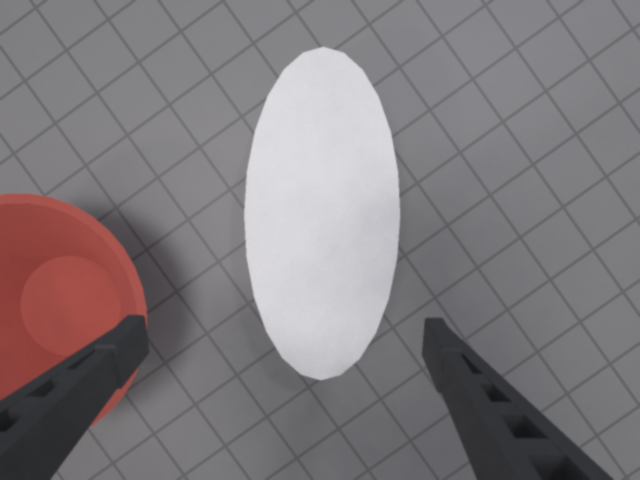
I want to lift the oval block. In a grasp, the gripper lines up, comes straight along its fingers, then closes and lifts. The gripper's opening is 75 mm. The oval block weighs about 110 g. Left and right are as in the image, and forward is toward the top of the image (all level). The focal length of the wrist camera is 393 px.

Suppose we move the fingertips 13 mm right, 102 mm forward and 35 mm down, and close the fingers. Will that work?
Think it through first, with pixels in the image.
Open fingertips: (225, 24) and (435, 24)
Their height above the table: 30 mm
Way in: clear.
Between the pads: nothing. They close 30 mm to the side of it.
Answer: No

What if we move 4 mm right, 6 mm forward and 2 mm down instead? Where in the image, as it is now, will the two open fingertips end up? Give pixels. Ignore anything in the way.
(166, 309) and (436, 311)
